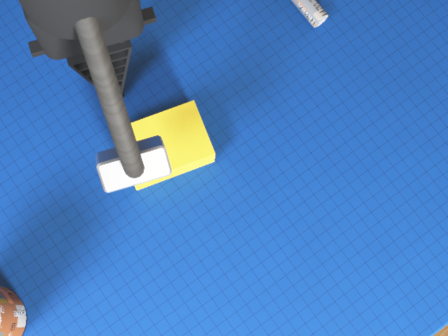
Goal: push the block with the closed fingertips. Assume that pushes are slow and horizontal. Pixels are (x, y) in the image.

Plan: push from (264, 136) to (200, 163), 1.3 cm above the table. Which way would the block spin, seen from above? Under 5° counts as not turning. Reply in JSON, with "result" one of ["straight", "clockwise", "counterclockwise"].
{"result": "clockwise"}
